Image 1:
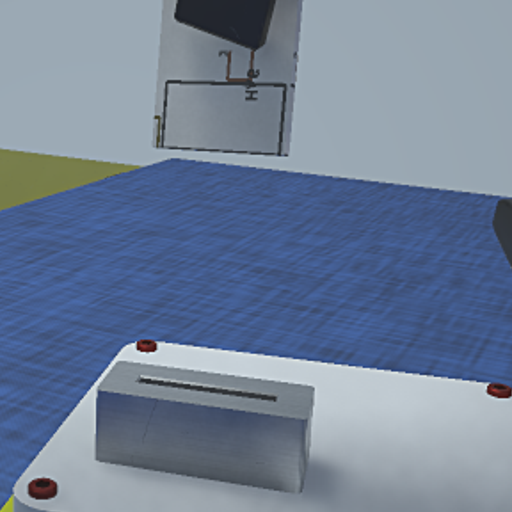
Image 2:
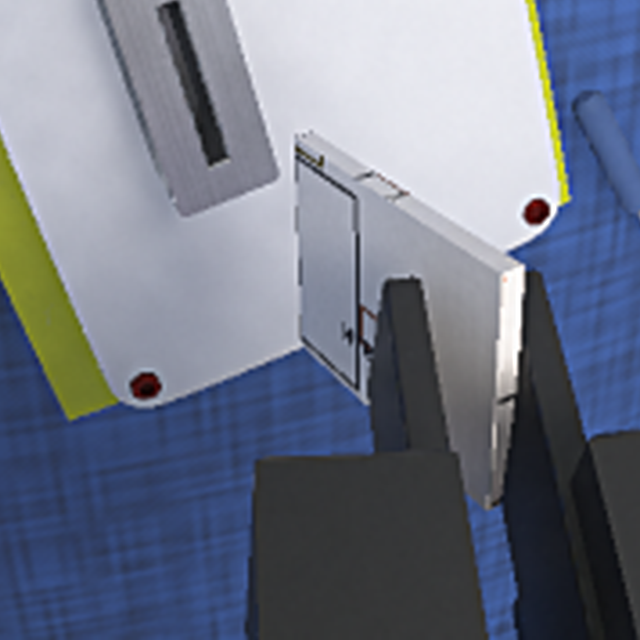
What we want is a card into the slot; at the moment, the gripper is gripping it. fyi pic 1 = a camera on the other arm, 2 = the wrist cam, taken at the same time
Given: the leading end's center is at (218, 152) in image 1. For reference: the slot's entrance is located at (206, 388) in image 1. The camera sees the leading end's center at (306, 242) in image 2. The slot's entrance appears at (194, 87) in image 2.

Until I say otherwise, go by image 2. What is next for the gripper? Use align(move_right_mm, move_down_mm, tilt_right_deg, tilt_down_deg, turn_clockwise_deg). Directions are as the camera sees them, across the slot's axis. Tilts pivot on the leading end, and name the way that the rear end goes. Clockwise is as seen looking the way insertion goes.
align(0.1, 0.2, -9, 3, -14)
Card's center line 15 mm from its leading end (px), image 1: (225, 61)
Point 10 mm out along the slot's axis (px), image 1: (209, 335)
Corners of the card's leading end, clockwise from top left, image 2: (293, 136), (312, 131), (317, 337), (300, 343)
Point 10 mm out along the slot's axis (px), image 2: (215, 116)
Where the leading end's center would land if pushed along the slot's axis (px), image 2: (194, 85)
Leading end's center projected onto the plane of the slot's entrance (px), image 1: (205, 387)
